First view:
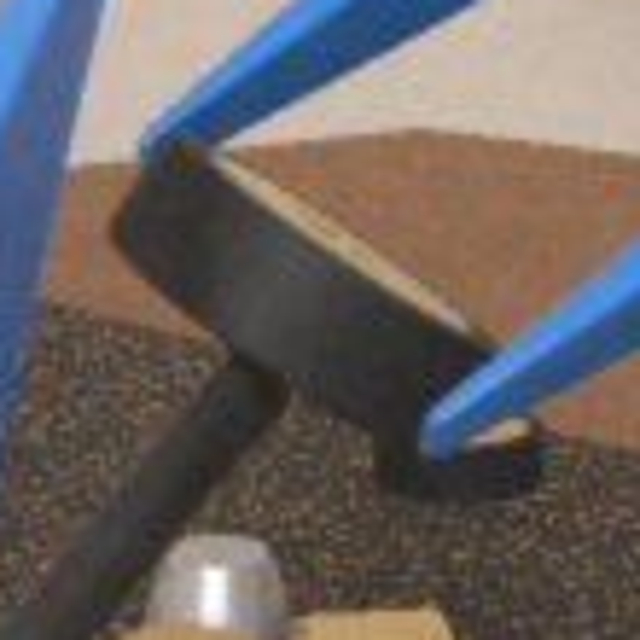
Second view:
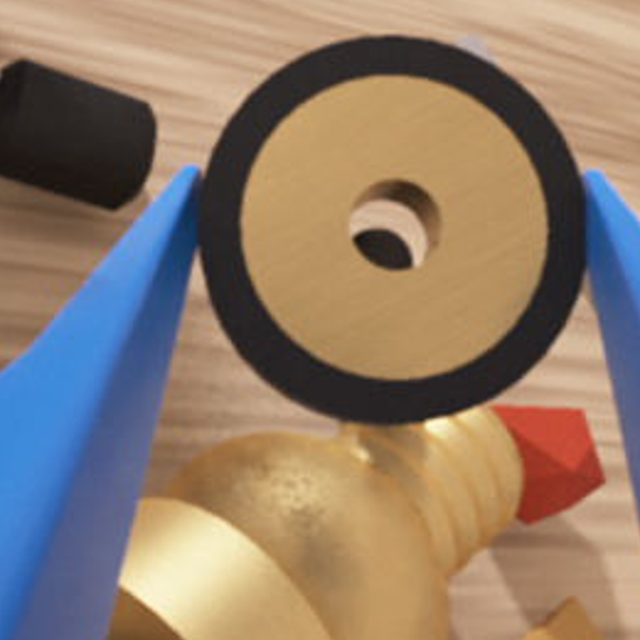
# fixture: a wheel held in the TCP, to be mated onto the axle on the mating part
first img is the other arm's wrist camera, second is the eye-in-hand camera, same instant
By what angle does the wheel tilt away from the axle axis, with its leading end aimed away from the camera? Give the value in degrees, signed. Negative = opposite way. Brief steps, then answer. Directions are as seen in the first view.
If it were straight, the wheel would be seen about 79° from end-on
It's seen about 82° from end-on
Its rear end leans 82 - 79 = 3° away from the camera, so its leading end points toward the camera
Answer: -3
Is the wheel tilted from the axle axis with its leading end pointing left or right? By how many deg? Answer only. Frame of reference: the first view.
Right, 6 degrees
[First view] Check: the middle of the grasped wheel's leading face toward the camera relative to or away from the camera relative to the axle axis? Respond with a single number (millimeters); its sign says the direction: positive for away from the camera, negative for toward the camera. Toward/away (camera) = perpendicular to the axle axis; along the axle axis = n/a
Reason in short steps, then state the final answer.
Leading end at (271, 341), axle at (269, 365)
Gap along the axis ≈ 2.7 mm
Pushed straight on, it lands at (256, 358)
Its miss has a component of 2.7 px toward the camera
Scale that way ≈ 1.7 px/mm
Offset = 2.7 / 1.7 = 1.6 mm
Answer: -1.6
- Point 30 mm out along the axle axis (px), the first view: (431, 168)
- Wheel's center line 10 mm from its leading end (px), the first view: (319, 269)
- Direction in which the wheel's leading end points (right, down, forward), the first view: [-0.56, 0.83, -0.03]
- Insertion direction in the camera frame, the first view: [-0.63, 0.77, 0.03]
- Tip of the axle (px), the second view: (376, 261)
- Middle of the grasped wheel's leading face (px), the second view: (383, 242)
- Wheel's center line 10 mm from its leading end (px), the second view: (392, 230)
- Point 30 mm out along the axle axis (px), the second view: (374, 219)
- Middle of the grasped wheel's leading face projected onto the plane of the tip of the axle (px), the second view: (383, 246)
